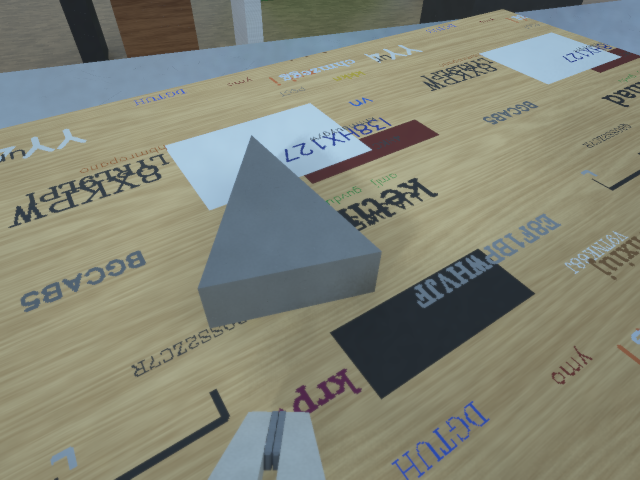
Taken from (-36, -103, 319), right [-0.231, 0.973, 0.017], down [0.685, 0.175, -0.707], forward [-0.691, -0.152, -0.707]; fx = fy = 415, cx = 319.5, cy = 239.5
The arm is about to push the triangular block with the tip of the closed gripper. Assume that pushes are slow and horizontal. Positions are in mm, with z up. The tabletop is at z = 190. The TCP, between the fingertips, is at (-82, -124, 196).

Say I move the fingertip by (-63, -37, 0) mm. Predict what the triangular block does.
It slides, and turns clockwise by about 30° (seen from above).

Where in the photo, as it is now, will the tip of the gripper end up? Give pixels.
(239, 245)

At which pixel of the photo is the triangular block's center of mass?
(277, 234)

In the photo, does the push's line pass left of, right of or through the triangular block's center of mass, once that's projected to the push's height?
Left of it
